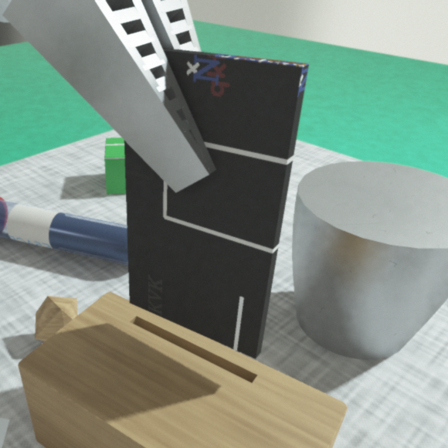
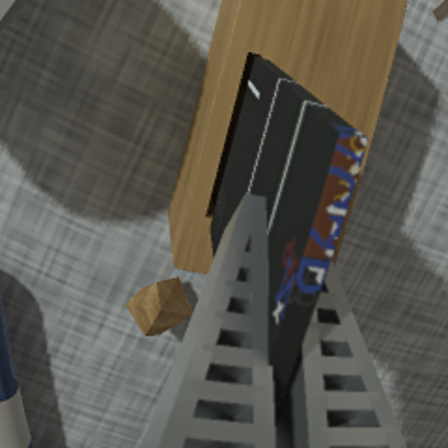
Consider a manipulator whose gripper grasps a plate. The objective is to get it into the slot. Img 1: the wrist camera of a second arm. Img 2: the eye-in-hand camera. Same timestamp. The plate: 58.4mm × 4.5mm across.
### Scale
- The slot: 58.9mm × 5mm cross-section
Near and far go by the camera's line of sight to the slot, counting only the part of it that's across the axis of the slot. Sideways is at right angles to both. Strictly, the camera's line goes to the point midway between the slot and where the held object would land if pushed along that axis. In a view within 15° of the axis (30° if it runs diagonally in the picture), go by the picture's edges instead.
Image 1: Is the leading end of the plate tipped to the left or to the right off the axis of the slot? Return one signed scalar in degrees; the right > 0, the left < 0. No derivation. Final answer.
0
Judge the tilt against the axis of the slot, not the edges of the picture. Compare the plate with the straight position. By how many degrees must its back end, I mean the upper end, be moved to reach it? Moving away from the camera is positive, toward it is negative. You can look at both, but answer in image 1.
-3°
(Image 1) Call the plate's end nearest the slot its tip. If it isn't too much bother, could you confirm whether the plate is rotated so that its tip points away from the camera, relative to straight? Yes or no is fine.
No
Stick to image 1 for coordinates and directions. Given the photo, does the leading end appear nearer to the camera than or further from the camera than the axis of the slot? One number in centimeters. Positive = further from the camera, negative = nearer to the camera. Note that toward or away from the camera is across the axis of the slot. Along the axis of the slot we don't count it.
0.00
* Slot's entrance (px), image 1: (189, 346)
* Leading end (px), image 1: (190, 326)
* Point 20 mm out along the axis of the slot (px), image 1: (192, 310)
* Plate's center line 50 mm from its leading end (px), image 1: (197, 212)
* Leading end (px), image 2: (238, 146)
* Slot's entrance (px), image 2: (233, 138)
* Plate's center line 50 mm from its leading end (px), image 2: (259, 201)
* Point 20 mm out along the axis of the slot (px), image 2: (242, 153)
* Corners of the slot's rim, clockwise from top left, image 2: (248, 51), (262, 55), (219, 219), (205, 217)
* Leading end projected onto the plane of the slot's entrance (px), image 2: (233, 138)
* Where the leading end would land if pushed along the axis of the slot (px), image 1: (189, 346)
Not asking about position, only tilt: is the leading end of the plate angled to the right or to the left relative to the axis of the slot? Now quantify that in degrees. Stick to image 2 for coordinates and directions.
Right, 3°
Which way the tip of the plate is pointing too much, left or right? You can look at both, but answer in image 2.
It points too much to the right.
